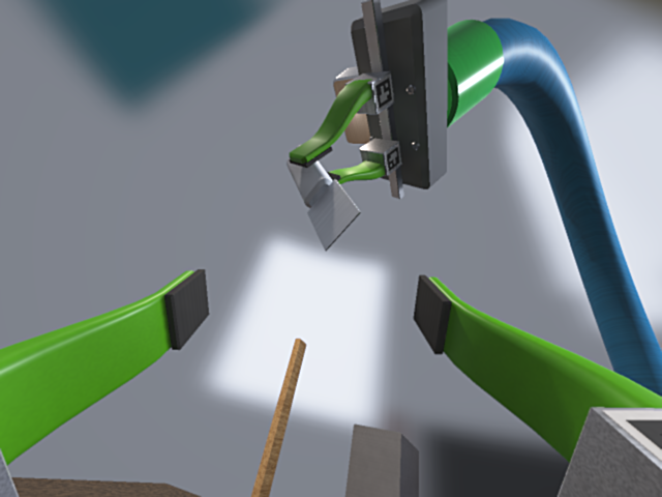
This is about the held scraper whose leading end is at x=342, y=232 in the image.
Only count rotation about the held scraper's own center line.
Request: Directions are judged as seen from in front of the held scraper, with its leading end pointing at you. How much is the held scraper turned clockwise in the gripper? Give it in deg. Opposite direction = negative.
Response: -31
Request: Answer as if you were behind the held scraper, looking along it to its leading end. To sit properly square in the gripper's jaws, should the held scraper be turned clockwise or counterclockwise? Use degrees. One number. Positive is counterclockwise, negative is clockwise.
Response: +31
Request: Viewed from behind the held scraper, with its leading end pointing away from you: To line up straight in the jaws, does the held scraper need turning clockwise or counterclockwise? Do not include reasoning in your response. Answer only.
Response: Counterclockwise
